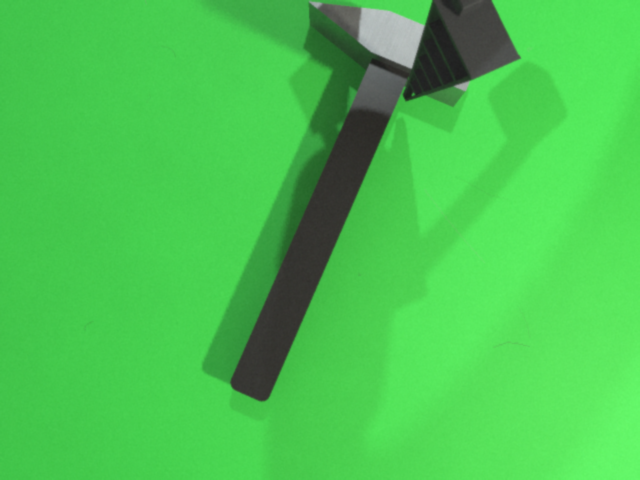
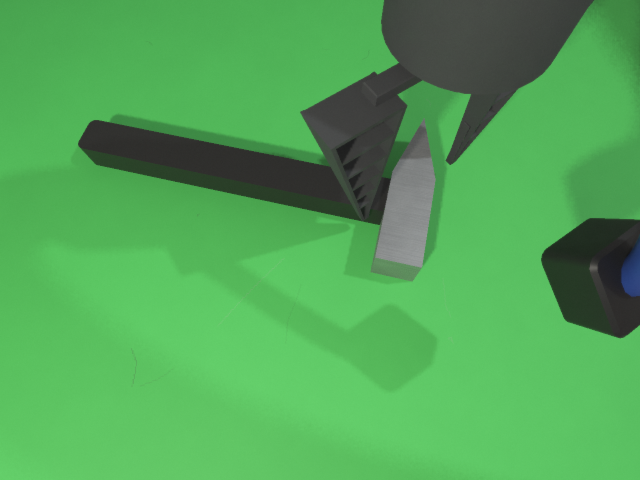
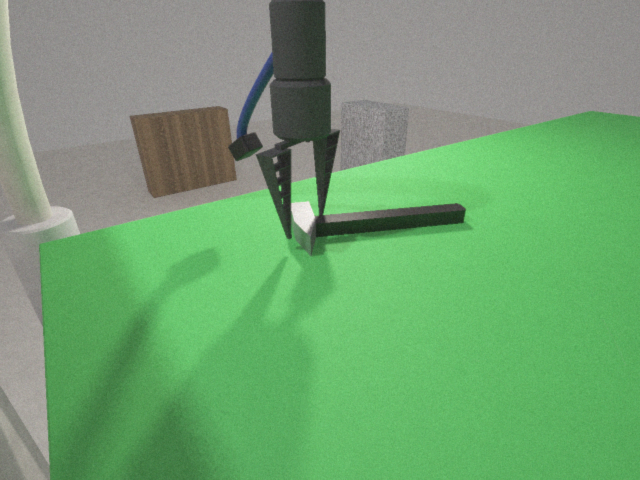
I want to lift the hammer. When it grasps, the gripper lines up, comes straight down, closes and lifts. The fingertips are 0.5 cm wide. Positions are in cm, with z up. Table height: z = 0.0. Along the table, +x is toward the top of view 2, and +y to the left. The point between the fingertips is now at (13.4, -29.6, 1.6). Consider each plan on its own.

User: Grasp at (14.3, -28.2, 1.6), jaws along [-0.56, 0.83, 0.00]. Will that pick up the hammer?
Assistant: No.

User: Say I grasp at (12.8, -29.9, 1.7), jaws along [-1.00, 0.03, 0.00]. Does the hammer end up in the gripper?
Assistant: No.

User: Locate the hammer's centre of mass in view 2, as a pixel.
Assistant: (384, 204)
